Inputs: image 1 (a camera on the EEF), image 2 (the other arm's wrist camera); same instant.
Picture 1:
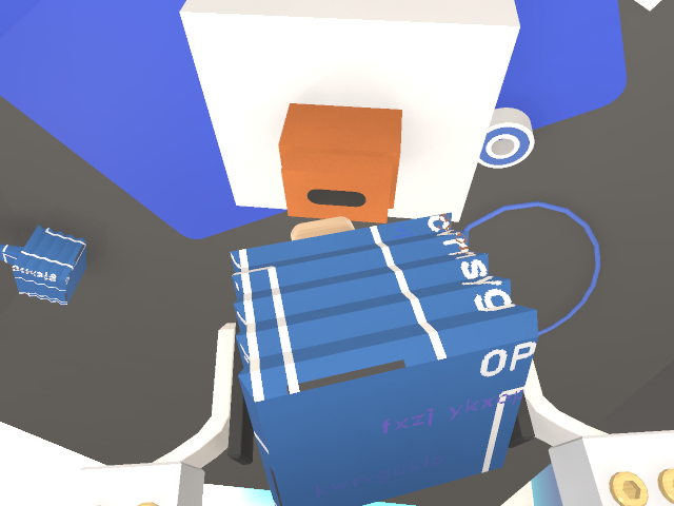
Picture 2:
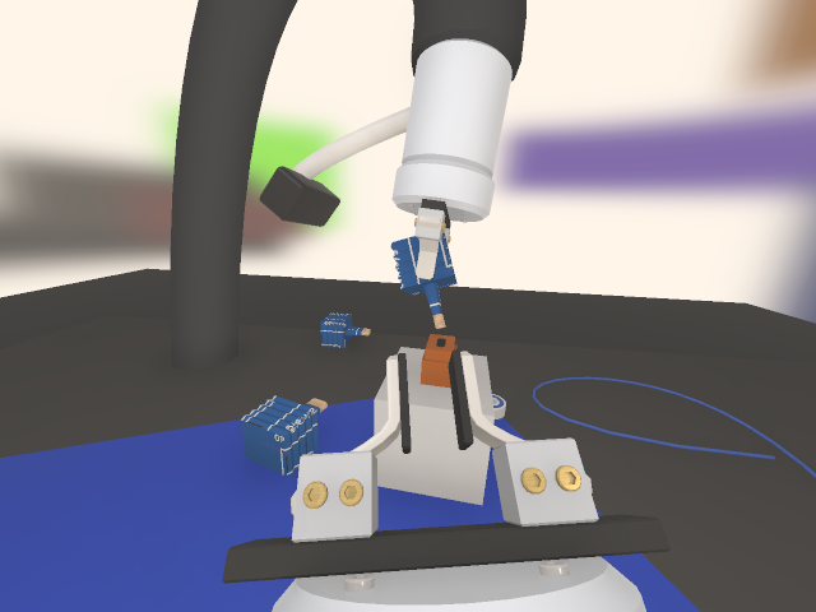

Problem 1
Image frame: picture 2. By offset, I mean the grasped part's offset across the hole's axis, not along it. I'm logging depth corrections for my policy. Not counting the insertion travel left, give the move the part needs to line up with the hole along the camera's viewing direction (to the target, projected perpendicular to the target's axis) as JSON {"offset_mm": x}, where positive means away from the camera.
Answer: {"offset_mm": 2.8}

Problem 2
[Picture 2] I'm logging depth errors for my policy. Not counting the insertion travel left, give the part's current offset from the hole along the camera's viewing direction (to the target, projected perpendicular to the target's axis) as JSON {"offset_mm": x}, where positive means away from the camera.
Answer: {"offset_mm": -2.8}

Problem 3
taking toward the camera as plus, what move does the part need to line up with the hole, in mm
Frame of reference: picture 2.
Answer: -2.8 mm

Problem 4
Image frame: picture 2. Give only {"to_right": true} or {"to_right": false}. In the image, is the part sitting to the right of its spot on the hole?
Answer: {"to_right": false}

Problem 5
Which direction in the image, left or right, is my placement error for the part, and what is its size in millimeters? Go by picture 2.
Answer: Left, 1.0 mm

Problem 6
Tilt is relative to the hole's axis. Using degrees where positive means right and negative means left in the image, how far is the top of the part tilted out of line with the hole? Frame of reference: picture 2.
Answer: -18°

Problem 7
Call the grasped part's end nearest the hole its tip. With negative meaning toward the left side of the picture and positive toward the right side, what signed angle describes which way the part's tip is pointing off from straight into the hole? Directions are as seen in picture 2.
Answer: +18°

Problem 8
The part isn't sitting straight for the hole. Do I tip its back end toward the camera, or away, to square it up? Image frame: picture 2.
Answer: Toward
